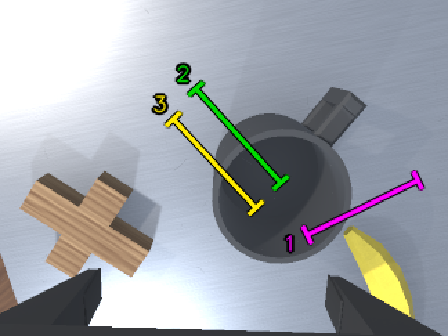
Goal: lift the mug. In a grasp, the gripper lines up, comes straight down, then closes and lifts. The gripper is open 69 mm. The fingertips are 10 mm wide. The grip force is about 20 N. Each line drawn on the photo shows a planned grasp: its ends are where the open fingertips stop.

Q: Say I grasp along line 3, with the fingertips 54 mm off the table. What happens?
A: It's held firmly, and lifts cleanly.
